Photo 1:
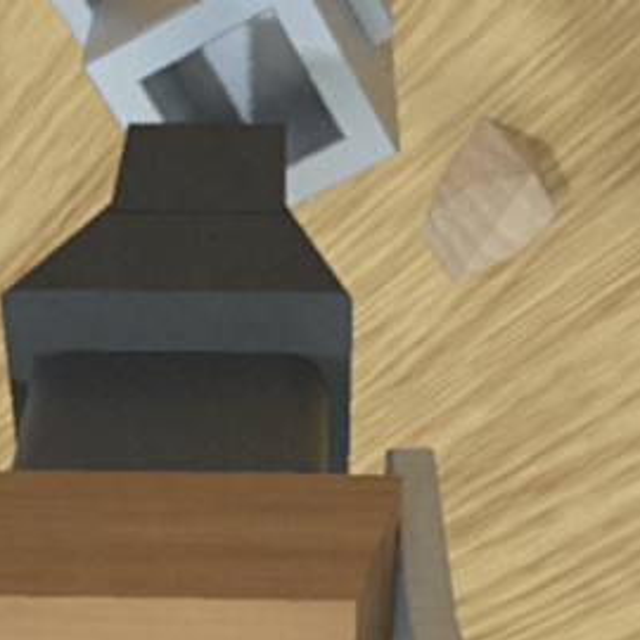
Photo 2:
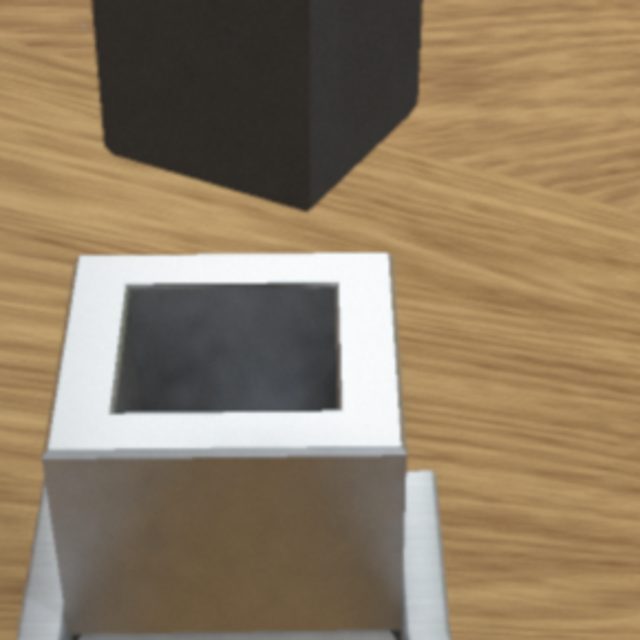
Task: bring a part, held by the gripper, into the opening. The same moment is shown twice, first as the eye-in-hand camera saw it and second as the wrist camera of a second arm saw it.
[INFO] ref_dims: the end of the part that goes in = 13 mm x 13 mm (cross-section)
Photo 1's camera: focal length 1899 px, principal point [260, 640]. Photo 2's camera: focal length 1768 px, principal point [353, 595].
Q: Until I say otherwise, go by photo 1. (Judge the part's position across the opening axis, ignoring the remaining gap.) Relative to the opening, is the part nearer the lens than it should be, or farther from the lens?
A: Farther

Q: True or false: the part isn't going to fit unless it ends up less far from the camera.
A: True

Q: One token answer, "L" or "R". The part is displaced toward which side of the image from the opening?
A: L

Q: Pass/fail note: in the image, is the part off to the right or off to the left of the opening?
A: Off to the left

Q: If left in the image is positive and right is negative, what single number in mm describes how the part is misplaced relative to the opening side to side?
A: +2.2 mm

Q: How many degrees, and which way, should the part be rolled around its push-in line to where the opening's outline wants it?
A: 29° counterclockwise.

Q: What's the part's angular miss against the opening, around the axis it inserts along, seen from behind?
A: 29 degrees clockwise

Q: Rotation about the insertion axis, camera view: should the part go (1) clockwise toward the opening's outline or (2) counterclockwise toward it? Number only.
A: 2
